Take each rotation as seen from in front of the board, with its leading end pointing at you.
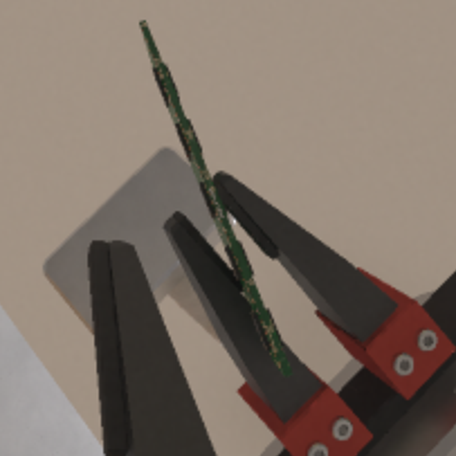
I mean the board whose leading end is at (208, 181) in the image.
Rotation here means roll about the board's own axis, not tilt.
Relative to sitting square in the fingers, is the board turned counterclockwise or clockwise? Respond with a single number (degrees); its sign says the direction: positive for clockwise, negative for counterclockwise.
23
